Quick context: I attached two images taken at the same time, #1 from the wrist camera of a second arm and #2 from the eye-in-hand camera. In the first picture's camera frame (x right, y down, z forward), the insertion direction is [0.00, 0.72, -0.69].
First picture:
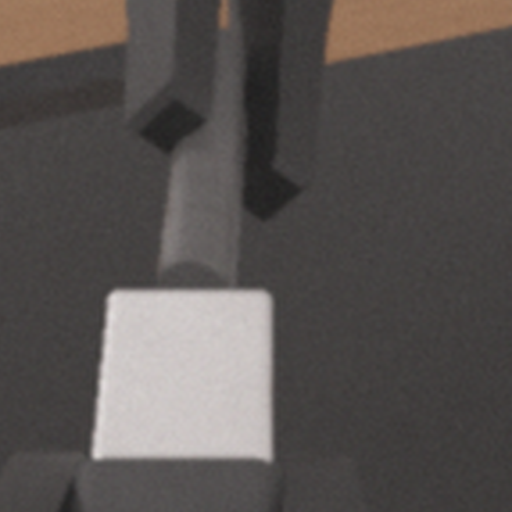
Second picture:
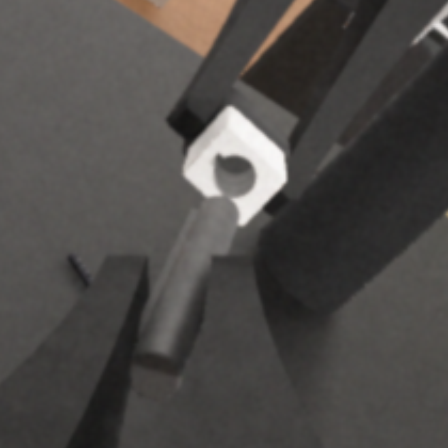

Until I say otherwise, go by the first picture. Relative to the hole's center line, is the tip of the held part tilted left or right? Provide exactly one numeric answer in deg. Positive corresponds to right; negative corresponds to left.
-1.4
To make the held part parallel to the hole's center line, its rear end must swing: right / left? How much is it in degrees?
left, 1.4 degrees
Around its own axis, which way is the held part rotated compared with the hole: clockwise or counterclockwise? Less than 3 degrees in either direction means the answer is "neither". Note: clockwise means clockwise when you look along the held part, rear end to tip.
counterclockwise
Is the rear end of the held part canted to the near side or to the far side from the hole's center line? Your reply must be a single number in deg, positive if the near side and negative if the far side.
-10.2
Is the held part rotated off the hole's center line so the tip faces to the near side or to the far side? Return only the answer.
near side
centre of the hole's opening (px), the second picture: [234, 176]
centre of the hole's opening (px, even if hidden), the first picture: [193, 338]
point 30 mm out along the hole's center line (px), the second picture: [232, 216]
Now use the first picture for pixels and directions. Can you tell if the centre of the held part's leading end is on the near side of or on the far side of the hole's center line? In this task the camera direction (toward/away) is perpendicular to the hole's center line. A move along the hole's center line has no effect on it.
far side
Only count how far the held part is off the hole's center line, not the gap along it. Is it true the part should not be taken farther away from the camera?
Yes
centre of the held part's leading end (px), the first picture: [191, 288]
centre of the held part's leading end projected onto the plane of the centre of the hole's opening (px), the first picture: [186, 372]
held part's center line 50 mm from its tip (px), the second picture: [166, 343]
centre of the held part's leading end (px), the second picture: [219, 213]
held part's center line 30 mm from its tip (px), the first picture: [206, 157]
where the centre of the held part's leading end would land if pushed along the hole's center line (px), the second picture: [221, 197]
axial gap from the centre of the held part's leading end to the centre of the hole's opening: 0.0128 m
